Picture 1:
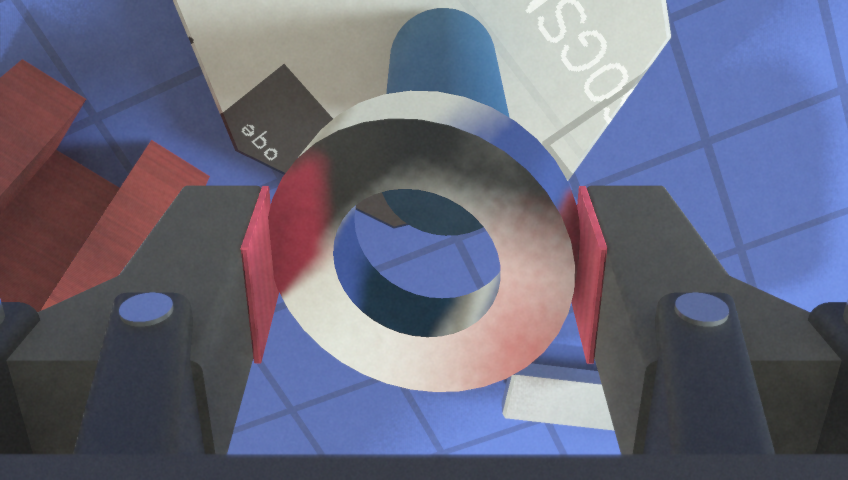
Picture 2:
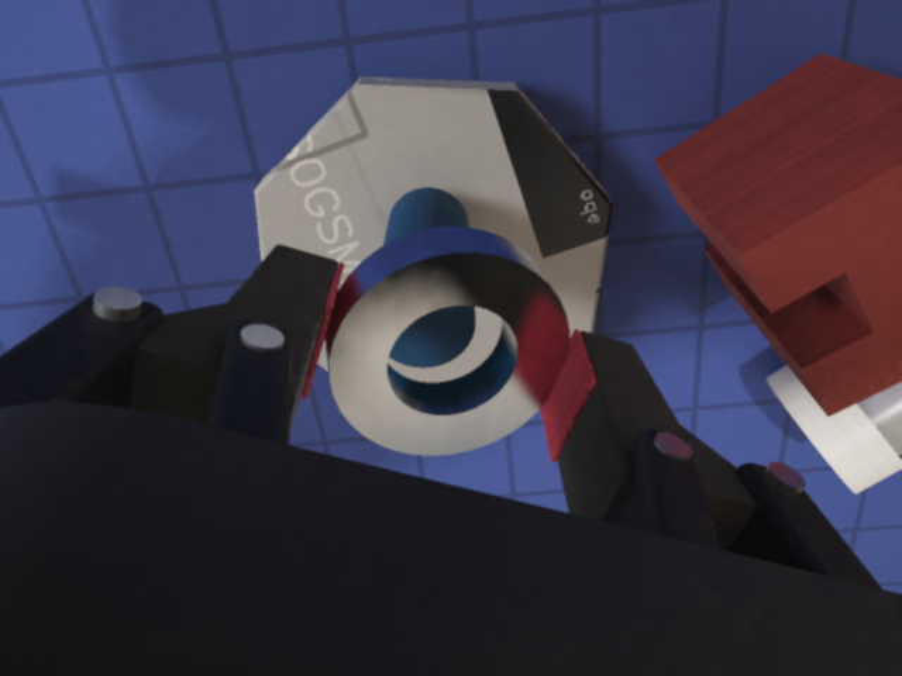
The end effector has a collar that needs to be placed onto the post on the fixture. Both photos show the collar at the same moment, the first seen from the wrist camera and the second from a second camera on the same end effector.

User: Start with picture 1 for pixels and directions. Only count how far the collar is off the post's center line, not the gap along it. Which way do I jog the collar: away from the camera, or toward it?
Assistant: toward

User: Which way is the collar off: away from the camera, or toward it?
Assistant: away

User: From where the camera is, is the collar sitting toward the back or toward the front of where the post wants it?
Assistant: back

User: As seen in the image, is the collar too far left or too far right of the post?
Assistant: Too far left

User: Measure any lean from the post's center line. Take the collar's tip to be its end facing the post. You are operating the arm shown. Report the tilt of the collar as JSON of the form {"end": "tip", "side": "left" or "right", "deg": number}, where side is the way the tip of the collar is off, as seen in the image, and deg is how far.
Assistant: {"end": "tip", "side": "right", "deg": 12.9}

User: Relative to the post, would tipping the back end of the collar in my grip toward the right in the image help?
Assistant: Yes
